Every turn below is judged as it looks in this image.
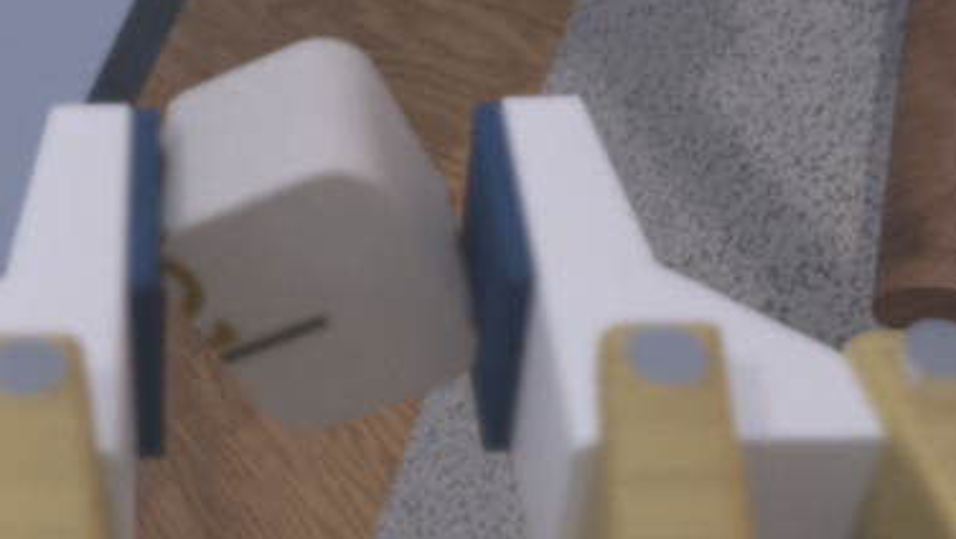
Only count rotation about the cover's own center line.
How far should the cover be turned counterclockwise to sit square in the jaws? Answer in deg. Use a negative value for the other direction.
-27
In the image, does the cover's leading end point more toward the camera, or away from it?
away
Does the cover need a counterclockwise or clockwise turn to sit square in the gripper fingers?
clockwise
